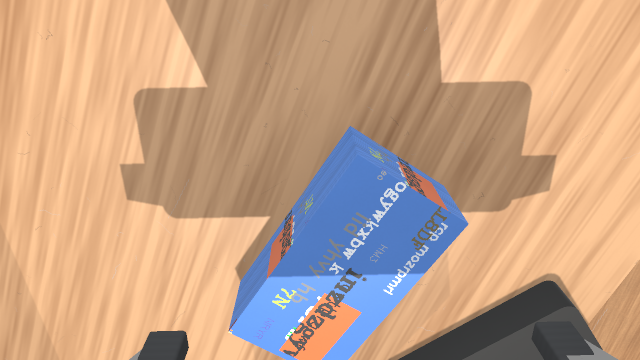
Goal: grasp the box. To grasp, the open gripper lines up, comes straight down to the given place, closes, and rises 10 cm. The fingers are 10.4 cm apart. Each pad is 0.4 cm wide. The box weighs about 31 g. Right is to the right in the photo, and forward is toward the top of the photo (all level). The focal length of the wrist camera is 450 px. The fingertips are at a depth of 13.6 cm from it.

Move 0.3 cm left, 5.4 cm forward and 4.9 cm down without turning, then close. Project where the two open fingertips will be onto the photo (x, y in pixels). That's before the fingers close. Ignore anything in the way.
(195, 119) and (490, 113)

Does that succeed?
No.

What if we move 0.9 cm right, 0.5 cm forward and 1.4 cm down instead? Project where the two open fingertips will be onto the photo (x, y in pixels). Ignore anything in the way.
(226, 295) and (543, 288)

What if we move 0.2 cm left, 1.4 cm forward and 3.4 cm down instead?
(200, 240) and (491, 233)
